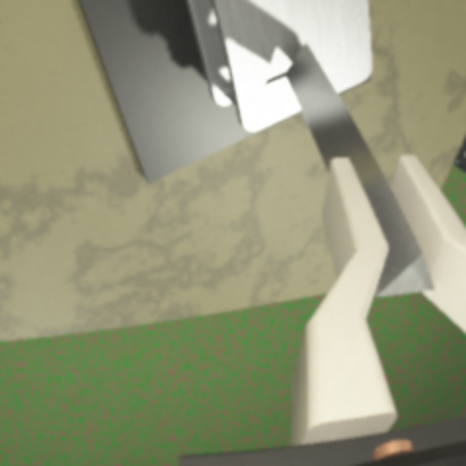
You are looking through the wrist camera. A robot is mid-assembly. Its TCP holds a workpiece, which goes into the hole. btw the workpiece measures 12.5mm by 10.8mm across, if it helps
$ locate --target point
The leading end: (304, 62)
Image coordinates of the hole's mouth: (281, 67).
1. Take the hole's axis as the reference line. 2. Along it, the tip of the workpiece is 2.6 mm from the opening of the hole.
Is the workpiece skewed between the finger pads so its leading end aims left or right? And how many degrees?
0°
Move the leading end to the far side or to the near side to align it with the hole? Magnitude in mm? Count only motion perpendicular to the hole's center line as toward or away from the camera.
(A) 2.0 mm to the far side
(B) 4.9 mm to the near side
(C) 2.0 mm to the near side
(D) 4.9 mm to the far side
B
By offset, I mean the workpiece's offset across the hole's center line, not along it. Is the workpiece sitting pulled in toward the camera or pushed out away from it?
Pushed out away from the camera, 4.9 mm.
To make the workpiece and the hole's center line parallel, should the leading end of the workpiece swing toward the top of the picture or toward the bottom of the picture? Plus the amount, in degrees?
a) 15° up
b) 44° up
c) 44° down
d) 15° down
d
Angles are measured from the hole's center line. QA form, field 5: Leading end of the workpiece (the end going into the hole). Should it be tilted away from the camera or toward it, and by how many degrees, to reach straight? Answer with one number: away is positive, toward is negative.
-15°
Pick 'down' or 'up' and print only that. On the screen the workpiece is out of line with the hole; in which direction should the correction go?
down
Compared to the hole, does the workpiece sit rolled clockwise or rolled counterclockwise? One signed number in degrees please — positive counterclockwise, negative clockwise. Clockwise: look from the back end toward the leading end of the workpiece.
-11
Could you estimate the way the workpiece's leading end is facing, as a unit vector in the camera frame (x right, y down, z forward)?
[-0.02, -0.66, 0.75]
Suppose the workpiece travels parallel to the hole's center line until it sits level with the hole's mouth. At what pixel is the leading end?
(299, 60)
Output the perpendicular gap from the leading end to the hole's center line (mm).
7.0
